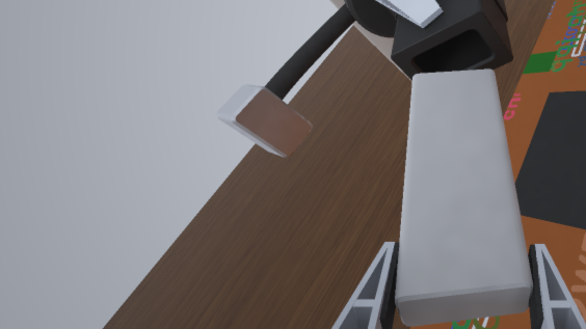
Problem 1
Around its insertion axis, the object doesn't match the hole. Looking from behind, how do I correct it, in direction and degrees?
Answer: Counter-clockwise by 29°
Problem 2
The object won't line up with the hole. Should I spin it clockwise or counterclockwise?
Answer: Spin it 29° counterclockwise.
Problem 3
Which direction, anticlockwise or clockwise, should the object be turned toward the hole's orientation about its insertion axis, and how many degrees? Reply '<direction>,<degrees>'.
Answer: anticlockwise,29
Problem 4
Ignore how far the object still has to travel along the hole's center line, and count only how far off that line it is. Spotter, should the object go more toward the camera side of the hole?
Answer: No
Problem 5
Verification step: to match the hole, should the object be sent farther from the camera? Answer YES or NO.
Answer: YES
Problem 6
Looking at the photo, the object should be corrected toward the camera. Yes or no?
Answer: No
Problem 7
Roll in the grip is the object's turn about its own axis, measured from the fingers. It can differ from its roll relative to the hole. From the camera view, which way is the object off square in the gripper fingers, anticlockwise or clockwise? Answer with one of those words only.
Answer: anticlockwise
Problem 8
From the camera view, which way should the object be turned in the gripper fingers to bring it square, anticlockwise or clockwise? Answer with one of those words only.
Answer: clockwise
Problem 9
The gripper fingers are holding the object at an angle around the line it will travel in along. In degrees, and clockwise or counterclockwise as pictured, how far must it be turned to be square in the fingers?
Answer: 3 degrees, clockwise
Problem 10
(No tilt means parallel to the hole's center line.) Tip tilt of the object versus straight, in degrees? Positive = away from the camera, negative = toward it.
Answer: +2°
